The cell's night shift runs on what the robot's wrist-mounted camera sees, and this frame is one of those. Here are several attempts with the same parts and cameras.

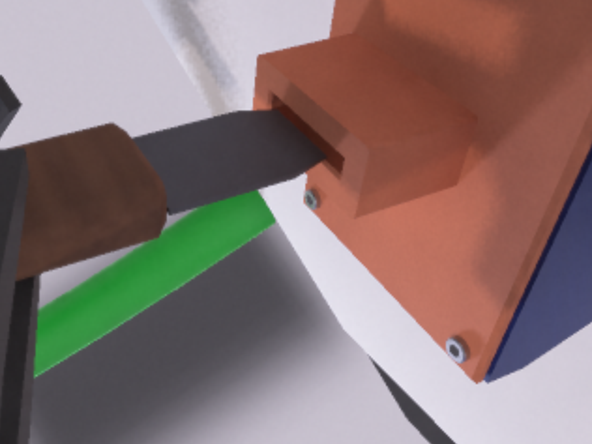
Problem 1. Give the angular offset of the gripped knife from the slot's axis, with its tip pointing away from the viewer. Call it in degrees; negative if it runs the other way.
0
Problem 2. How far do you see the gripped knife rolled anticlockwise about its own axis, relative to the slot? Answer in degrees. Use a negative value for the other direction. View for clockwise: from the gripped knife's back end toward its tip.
0
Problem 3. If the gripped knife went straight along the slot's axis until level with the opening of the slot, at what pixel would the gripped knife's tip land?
(302, 132)
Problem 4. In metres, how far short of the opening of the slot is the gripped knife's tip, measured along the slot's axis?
0.0004 m

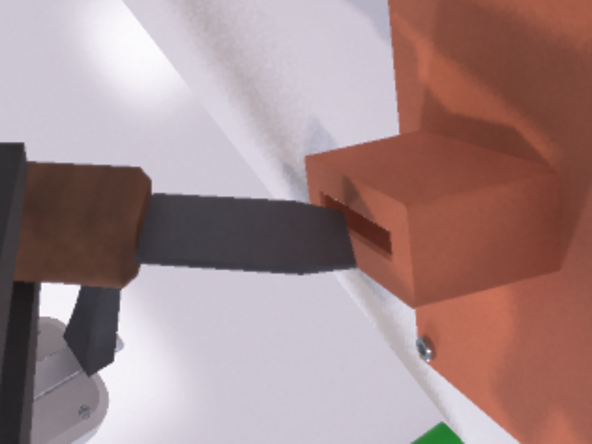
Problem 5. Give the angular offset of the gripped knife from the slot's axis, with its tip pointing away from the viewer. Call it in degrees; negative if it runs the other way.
-12
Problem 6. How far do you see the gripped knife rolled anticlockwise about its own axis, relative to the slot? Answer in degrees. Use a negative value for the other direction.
-10
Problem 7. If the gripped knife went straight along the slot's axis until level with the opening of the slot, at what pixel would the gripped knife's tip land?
(367, 233)
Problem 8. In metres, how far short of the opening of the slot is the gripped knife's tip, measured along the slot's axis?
0.0030 m

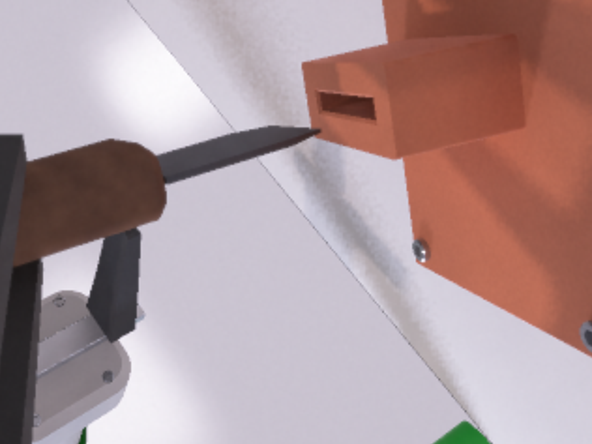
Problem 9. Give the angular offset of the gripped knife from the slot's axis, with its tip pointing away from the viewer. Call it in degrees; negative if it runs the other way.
13
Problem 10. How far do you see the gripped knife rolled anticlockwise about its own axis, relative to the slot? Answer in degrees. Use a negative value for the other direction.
0
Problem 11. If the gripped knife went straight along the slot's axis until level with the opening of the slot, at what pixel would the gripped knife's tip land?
(334, 119)
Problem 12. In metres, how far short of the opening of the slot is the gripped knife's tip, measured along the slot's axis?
0.0080 m

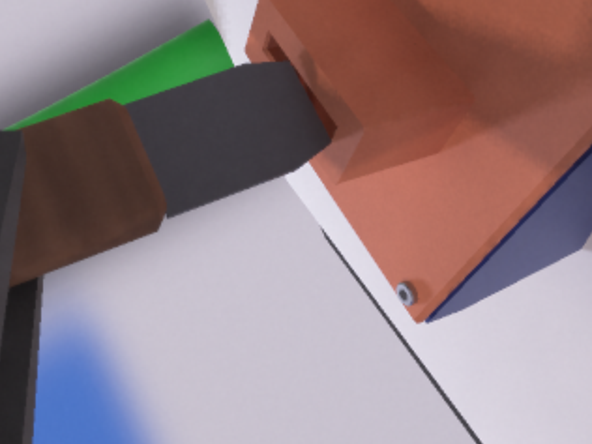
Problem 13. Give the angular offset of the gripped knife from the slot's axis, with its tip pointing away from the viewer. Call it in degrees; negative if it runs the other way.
-7
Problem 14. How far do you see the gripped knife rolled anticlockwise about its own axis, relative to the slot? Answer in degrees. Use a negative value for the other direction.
-14
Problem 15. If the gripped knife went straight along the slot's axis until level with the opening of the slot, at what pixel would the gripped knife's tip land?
(312, 101)
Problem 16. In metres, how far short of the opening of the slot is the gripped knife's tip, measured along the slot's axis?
0.0005 m

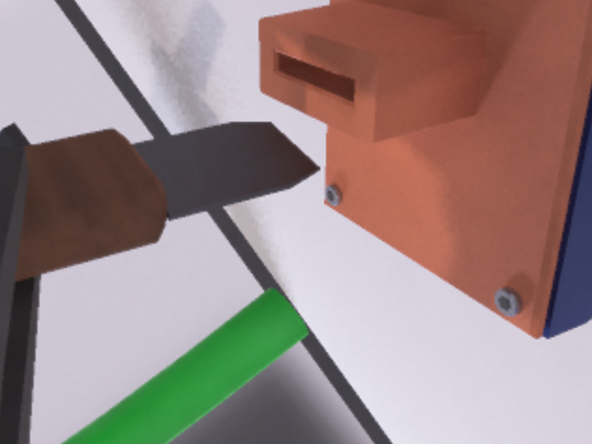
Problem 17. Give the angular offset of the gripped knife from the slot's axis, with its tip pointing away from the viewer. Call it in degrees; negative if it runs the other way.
2
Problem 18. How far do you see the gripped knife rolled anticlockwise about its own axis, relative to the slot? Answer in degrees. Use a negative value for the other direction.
-13
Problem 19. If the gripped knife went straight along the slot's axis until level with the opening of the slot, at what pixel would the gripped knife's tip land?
(308, 141)
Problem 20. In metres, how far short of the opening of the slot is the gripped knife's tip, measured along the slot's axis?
0.0034 m

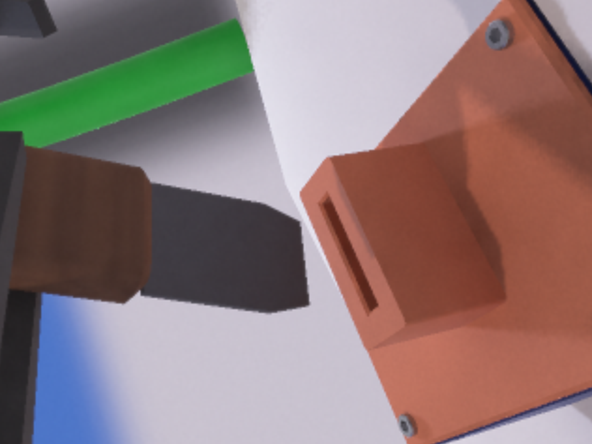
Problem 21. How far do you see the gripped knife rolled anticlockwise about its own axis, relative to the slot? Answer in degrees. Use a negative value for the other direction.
-2
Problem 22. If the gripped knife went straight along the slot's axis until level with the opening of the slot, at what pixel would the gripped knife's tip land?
(359, 251)
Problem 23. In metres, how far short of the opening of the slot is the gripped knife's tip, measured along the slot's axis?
0.0122 m

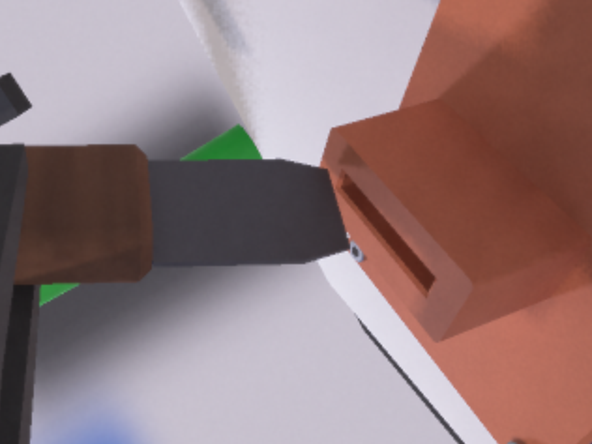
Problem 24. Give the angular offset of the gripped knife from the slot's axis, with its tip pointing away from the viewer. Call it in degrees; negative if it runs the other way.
-11
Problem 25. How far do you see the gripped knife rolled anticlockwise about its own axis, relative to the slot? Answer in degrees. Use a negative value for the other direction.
-3
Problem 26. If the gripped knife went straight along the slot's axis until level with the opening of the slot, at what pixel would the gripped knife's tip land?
(356, 201)
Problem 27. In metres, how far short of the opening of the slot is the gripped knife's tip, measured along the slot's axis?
0.0037 m

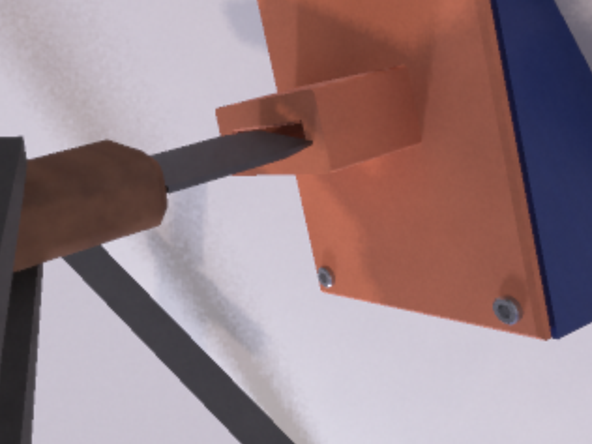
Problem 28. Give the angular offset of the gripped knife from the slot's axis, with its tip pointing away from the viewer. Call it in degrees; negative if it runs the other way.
0
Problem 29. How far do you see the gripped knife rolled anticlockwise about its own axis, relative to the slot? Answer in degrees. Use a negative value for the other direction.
-11
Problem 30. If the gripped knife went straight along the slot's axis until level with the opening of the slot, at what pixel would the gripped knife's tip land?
(285, 136)
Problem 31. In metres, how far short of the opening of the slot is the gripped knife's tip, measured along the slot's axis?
0.0002 m
